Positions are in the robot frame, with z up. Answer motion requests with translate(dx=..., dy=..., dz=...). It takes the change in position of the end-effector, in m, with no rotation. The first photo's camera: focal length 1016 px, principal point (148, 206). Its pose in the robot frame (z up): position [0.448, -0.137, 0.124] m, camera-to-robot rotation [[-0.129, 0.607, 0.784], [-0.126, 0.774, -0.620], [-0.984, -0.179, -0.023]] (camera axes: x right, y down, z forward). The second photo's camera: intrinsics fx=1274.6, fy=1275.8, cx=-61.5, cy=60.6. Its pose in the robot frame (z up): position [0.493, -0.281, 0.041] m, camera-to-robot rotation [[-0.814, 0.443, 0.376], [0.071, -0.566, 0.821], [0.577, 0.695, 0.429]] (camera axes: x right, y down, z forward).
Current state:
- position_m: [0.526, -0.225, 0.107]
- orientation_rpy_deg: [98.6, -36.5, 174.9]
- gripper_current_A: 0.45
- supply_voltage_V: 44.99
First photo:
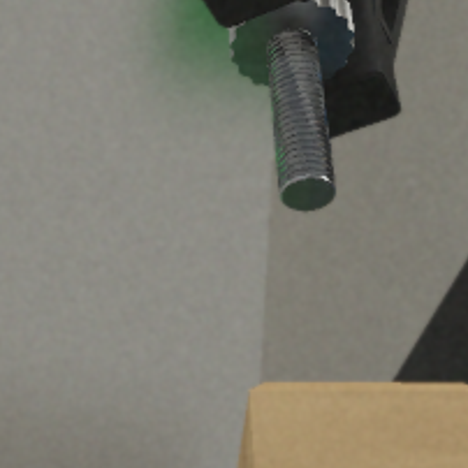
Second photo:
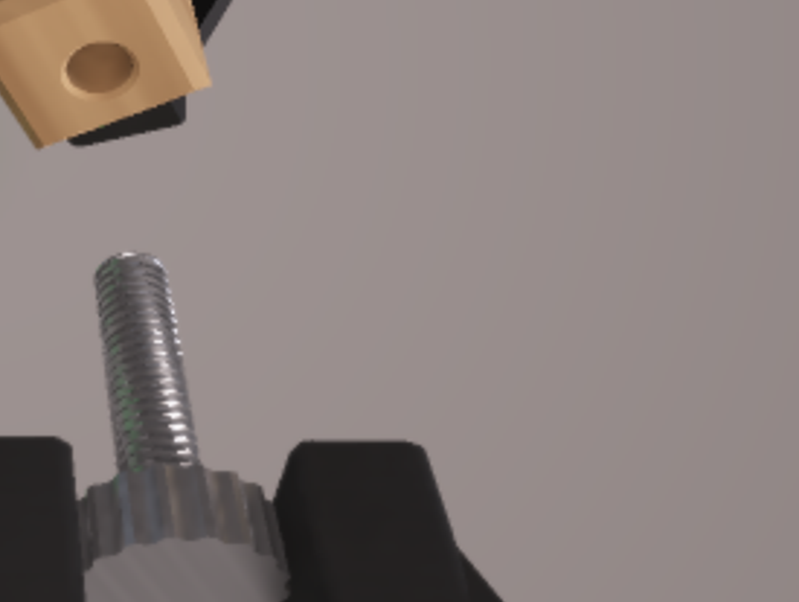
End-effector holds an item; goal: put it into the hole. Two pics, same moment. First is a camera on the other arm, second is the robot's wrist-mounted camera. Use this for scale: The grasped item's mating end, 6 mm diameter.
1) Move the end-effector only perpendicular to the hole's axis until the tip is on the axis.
translate(dx=0.000, dy=0.000, dz=0.000)
